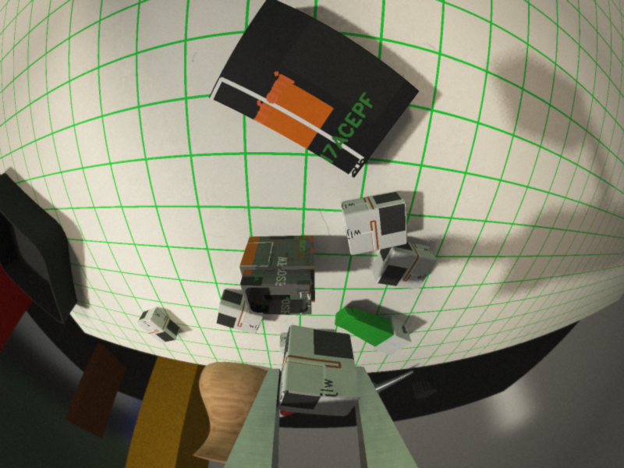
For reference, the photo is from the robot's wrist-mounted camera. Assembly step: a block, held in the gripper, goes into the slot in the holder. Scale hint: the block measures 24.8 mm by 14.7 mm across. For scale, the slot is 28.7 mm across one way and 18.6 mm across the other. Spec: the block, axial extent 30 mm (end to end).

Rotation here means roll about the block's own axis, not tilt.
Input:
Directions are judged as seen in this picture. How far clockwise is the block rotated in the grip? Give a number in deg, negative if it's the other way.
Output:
15
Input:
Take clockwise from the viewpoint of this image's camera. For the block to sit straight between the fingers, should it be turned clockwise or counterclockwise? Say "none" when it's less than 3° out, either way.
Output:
counterclockwise
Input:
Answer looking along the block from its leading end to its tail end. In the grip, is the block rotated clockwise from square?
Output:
no
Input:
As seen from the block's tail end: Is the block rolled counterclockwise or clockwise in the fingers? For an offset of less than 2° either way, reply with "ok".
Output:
clockwise
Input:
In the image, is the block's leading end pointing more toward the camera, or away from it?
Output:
away
